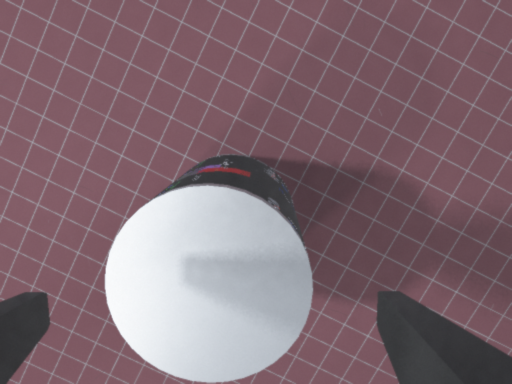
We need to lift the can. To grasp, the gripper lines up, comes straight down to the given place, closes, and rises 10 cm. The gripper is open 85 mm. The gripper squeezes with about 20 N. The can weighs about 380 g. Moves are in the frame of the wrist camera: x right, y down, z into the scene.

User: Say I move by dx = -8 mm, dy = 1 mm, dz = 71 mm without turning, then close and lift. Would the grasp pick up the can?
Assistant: Yes.

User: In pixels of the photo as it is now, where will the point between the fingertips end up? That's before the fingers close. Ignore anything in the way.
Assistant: (210, 265)

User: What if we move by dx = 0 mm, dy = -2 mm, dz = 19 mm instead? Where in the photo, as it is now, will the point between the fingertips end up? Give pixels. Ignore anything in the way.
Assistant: (217, 283)

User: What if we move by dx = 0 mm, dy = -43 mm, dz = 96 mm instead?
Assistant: (231, 165)

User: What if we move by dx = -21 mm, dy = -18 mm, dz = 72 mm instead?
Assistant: (178, 221)
